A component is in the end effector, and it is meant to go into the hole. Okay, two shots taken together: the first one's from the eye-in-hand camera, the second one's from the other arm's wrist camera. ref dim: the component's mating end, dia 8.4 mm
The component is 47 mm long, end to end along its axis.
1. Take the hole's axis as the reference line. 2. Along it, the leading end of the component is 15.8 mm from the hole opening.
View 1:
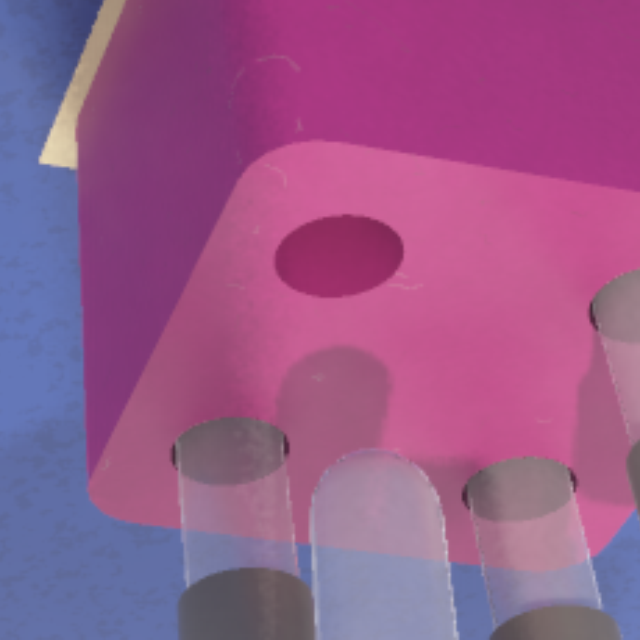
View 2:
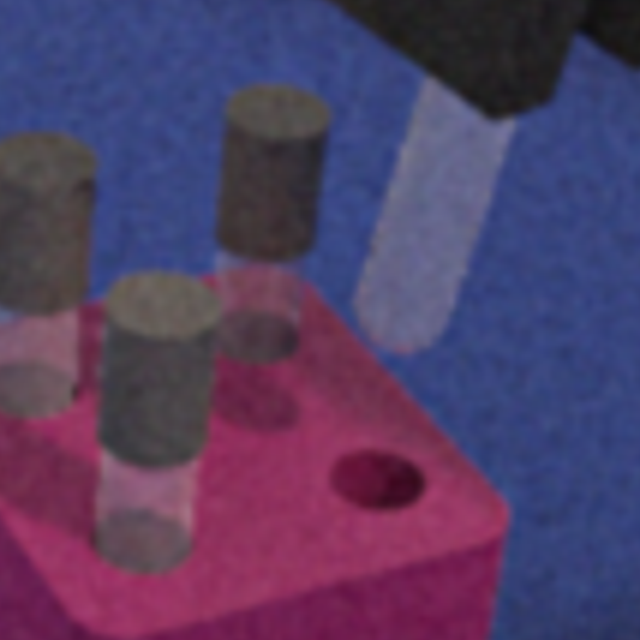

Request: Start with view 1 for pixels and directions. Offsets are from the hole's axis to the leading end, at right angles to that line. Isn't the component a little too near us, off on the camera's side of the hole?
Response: No
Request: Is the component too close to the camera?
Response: No.
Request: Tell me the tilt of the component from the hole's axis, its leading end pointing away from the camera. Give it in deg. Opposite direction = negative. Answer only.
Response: 8
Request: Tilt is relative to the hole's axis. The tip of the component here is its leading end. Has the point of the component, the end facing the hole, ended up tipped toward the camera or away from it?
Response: Away from it
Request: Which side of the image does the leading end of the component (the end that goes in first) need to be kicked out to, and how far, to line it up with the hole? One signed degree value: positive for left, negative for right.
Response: 4°
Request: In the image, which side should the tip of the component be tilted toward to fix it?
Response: Left
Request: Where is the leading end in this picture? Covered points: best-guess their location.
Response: (371, 465)
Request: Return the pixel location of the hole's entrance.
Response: (338, 257)
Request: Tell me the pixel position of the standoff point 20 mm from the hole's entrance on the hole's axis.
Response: (381, 521)
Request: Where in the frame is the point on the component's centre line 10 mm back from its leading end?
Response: (383, 604)
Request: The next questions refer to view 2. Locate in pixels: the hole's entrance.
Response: (377, 480)
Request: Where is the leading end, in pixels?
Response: (390, 341)
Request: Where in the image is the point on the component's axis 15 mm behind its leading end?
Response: (433, 210)
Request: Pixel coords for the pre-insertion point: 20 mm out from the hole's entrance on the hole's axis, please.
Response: (401, 306)
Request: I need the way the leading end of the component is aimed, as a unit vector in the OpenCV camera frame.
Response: [-0.19, 0.80, 0.57]
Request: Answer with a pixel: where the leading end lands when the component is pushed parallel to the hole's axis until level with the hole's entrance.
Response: (372, 477)
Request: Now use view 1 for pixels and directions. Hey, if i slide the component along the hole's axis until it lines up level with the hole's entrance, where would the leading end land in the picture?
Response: (338, 262)
